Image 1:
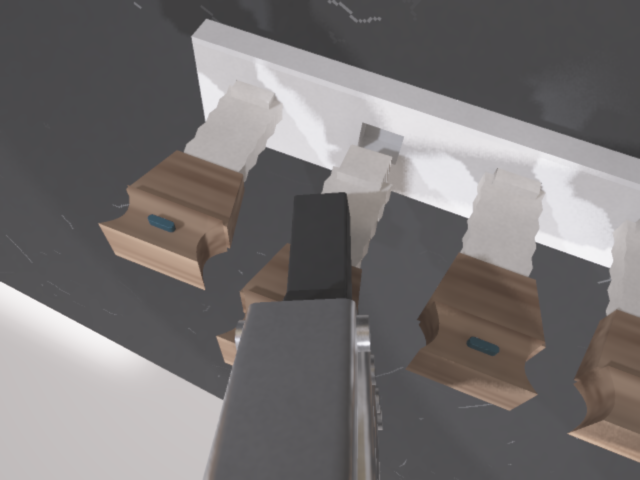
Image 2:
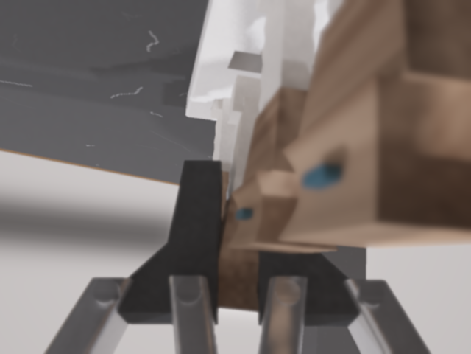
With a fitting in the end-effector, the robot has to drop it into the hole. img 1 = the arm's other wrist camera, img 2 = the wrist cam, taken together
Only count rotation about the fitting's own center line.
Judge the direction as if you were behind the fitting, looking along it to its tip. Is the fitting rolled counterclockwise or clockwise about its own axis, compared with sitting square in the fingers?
Clockwise
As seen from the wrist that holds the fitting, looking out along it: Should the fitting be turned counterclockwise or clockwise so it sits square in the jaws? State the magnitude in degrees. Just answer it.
8° counterclockwise
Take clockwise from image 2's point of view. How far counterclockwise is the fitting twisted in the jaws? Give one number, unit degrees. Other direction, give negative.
-8
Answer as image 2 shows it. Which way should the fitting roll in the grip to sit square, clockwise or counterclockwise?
Counterclockwise
